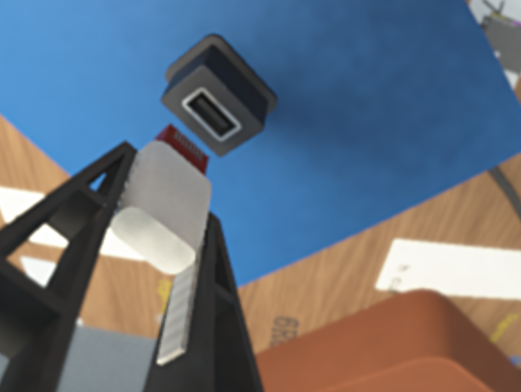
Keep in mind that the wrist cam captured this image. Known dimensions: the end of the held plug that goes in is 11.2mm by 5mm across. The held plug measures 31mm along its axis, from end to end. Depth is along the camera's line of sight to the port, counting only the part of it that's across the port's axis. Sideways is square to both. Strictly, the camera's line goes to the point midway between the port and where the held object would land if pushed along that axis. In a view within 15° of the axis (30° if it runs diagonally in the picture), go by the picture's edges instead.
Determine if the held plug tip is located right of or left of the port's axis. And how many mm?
3.5 mm left
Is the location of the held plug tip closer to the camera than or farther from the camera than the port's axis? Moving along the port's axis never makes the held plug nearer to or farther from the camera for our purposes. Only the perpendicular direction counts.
Farther
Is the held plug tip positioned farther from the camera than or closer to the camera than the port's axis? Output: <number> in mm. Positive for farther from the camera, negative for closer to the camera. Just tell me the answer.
3.2
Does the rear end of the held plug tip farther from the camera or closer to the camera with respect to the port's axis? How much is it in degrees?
9.0 deg closer
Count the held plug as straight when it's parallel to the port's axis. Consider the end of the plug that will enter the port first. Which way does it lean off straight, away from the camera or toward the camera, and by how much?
Away from the camera, 9.0°
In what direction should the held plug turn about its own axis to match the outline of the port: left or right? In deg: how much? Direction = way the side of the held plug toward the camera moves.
3.3 deg right
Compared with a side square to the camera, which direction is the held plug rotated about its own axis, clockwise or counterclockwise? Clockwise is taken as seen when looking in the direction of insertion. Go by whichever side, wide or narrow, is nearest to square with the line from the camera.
Clockwise
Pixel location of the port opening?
[211, 115]
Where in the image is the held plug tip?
[182, 146]
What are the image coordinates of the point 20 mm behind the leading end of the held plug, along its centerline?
[164, 202]
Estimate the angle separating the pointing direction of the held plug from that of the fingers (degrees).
0.0
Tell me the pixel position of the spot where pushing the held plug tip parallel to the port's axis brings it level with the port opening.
[192, 120]
